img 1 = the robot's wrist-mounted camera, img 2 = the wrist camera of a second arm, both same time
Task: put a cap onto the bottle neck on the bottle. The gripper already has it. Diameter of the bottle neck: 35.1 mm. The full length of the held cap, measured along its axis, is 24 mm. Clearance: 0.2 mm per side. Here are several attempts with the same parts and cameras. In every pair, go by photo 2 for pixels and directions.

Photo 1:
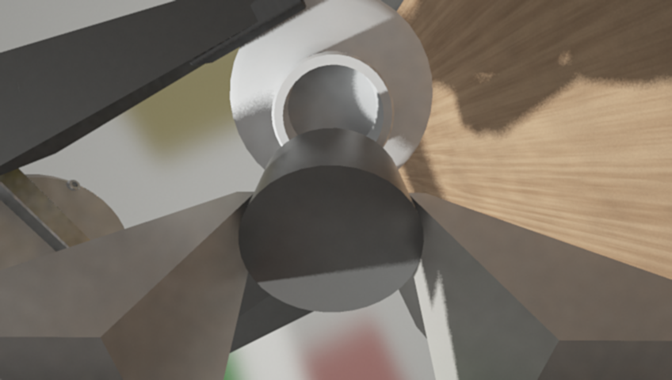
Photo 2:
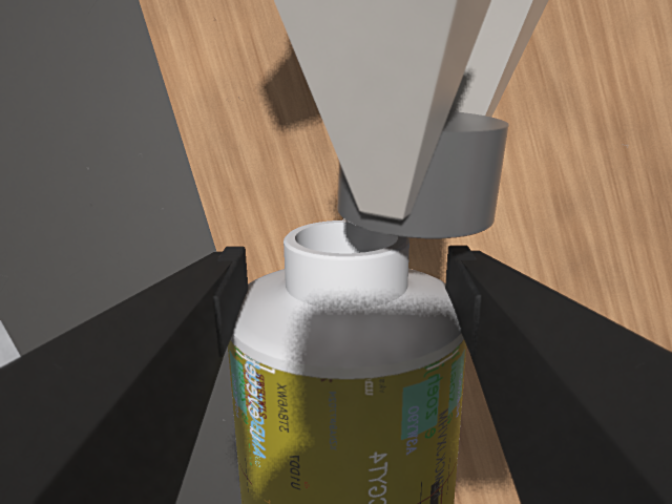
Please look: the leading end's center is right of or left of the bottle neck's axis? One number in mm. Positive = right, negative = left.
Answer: 18.1

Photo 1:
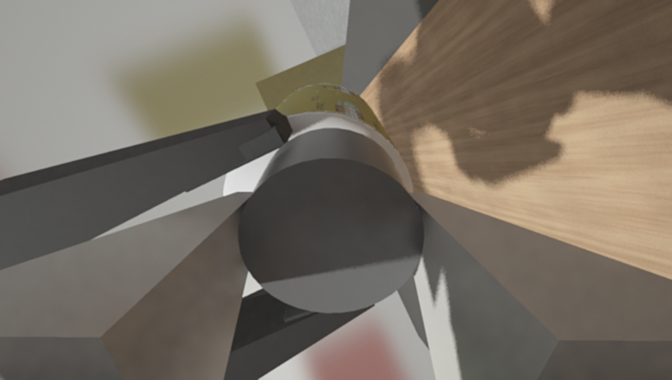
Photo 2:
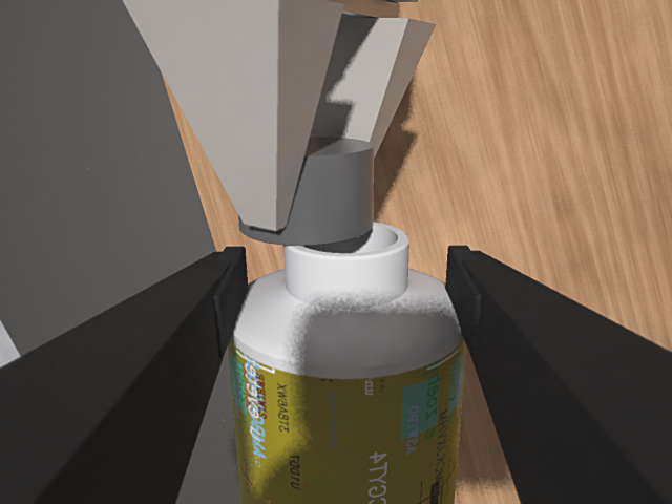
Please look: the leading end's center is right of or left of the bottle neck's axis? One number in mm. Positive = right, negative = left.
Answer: -11.5

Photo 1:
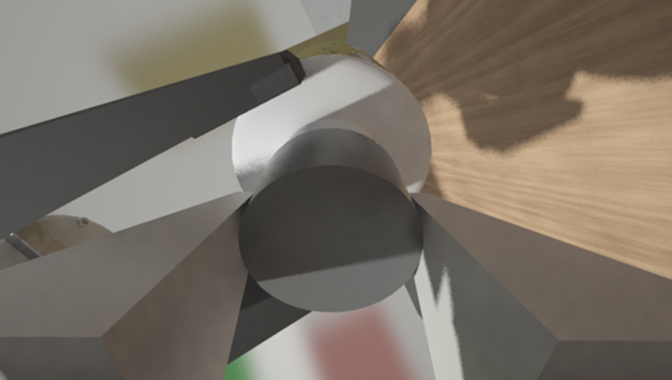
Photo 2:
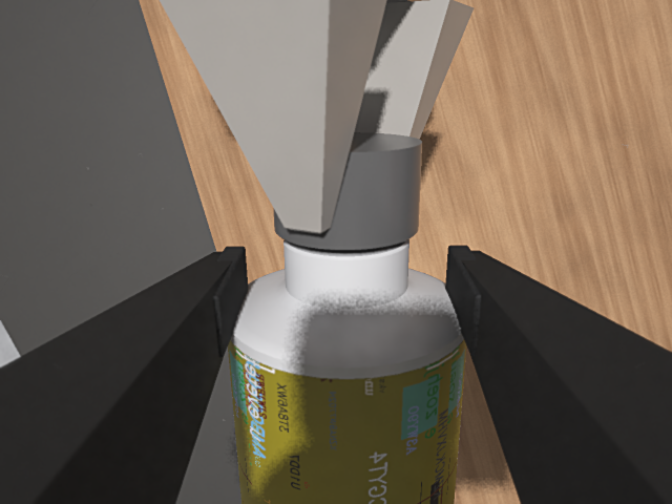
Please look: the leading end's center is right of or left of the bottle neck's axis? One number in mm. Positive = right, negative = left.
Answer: 0.0
